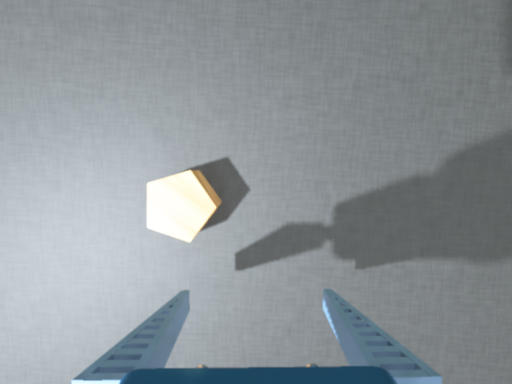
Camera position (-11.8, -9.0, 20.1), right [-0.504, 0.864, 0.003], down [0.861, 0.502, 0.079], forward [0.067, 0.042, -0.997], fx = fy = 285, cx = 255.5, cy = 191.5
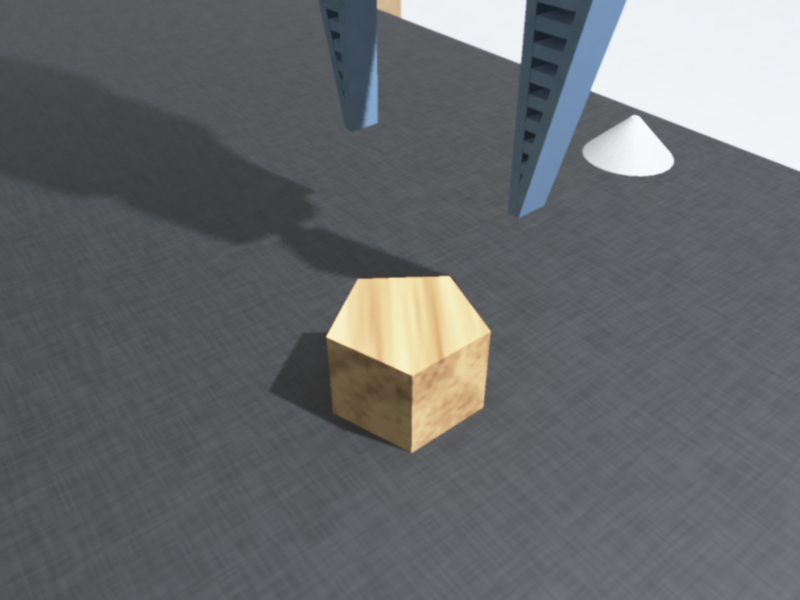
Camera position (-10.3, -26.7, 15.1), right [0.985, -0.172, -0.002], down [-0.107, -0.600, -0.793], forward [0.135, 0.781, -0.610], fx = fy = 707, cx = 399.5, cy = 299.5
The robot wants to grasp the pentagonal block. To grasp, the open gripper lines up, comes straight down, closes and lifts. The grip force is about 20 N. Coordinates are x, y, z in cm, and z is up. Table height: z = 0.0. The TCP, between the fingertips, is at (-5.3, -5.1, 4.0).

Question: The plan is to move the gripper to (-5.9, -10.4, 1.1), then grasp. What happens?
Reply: A finger catches its edge, and pushes it aside.

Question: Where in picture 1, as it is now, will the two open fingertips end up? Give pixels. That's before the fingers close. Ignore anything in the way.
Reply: (134, 235) and (249, 233)

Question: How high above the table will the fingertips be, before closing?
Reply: 1.1 cm
